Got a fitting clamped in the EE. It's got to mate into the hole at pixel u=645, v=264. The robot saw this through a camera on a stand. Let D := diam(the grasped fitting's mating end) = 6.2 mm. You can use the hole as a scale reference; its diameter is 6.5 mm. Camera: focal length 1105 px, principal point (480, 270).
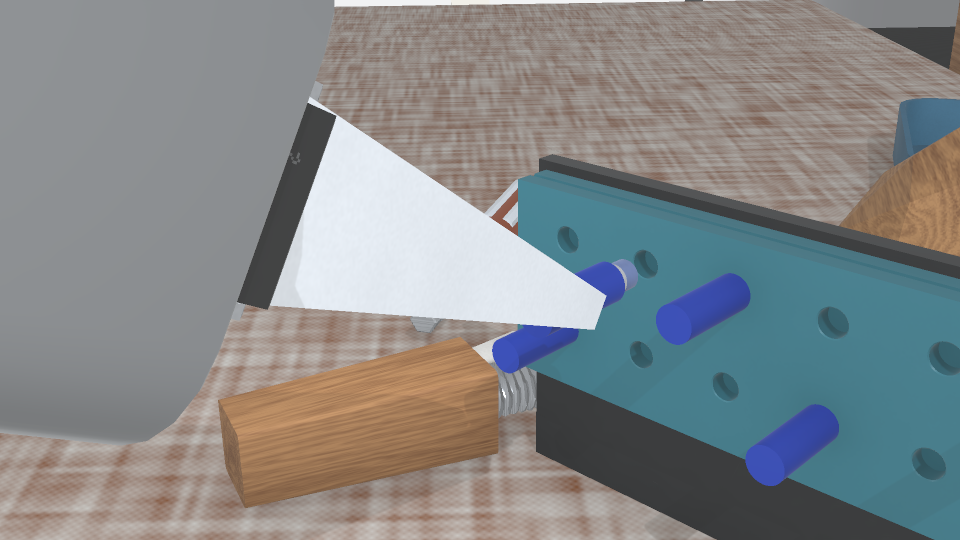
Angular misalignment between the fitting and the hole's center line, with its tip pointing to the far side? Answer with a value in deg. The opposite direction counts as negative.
0
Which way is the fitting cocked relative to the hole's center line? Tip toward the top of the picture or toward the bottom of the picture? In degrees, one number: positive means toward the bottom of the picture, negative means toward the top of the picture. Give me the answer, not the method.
0
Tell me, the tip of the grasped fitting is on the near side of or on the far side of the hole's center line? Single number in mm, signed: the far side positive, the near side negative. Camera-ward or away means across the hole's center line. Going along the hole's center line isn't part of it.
-14
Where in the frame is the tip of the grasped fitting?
(626, 273)
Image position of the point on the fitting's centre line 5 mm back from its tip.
(610, 281)
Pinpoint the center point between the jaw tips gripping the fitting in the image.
(565, 300)
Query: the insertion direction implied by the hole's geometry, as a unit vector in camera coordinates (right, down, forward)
[0.69, -0.28, 0.66]
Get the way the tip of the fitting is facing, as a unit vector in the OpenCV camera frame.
[0.69, -0.28, 0.66]
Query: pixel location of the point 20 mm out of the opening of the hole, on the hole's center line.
(588, 291)
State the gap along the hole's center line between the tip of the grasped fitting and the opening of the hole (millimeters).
23
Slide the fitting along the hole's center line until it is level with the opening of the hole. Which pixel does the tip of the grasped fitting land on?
(692, 243)
